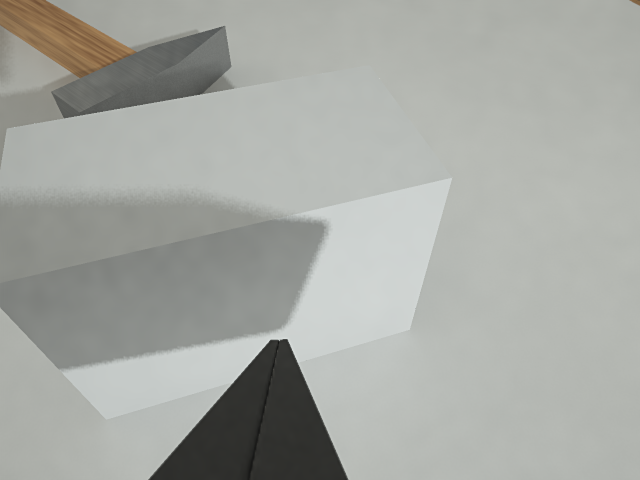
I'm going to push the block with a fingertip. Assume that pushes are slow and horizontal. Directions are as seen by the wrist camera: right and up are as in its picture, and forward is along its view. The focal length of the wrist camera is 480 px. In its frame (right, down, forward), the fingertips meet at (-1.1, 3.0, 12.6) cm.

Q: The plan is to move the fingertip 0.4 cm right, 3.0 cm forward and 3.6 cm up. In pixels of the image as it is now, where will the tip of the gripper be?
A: (301, 221)

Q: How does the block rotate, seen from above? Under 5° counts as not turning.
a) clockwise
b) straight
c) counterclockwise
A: c
